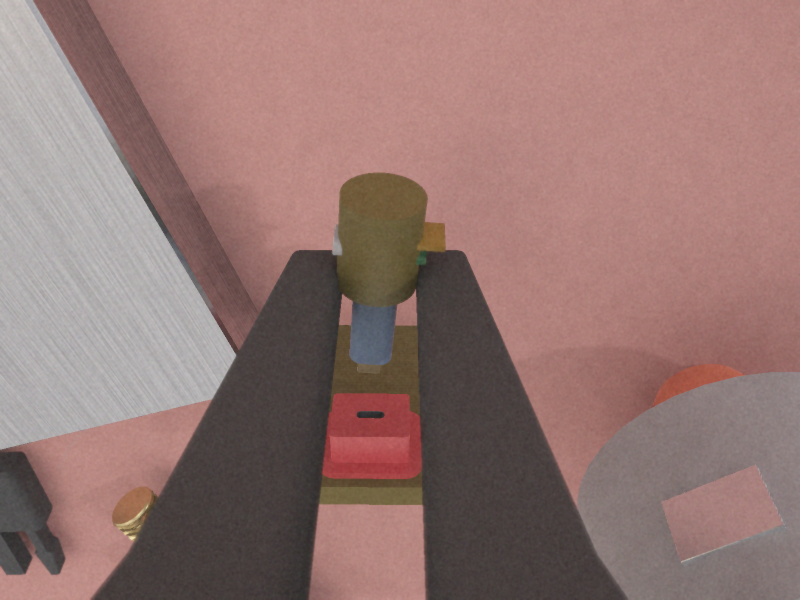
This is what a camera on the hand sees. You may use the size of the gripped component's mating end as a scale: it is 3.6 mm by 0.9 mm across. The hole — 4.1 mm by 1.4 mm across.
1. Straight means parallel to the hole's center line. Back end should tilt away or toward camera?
away
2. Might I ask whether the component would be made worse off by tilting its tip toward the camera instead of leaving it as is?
No
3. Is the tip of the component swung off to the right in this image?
No.
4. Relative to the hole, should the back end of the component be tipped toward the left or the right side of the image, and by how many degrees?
Toward the left side, 4 degrees
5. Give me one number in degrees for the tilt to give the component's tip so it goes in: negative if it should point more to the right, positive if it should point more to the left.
-4°
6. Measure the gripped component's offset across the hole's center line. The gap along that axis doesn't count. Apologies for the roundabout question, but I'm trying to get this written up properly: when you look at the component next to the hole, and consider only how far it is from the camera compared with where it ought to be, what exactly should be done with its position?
Move it closer to the camera
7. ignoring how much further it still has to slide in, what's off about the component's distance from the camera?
it's too far
